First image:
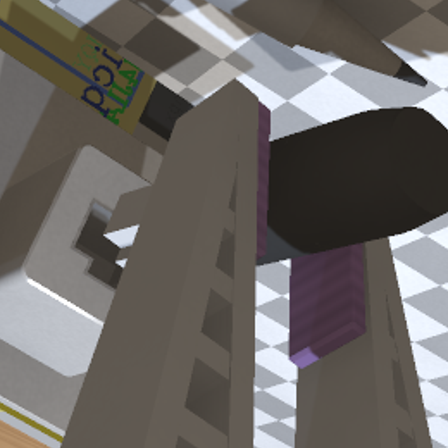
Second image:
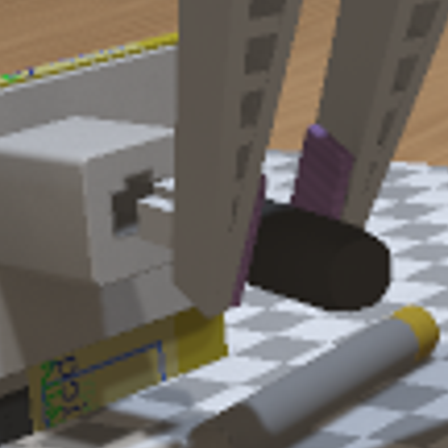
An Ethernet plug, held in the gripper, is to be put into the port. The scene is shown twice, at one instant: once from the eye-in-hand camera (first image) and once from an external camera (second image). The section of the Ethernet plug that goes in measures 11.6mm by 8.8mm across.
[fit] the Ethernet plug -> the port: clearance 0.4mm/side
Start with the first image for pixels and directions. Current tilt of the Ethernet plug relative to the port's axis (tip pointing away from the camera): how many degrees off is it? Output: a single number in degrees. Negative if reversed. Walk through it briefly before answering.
If it were straight, the Ethernet plug would be seen about 31° from end-on
It's seen about 39° from end-on
Its rear end leans 39 - 31 = 8° away from the camera, so its tip points towards the camera
=> -8

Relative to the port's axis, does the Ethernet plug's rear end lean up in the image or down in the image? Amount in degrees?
5° down
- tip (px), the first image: [141, 237]
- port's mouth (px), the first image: [120, 246]
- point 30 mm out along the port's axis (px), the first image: [233, 198]
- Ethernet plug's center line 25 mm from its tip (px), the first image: [264, 204]
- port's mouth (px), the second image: [141, 207]
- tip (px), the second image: [166, 211]
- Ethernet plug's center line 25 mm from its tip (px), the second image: [256, 240]
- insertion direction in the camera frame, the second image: [-0.80, -0.06, 0.60]
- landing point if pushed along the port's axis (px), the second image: [140, 207]
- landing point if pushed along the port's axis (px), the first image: [120, 246]

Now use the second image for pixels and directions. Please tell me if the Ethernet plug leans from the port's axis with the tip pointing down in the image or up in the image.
up

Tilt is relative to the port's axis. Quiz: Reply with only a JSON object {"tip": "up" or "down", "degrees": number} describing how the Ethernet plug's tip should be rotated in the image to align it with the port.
{"tip": "down", "degrees": 5}
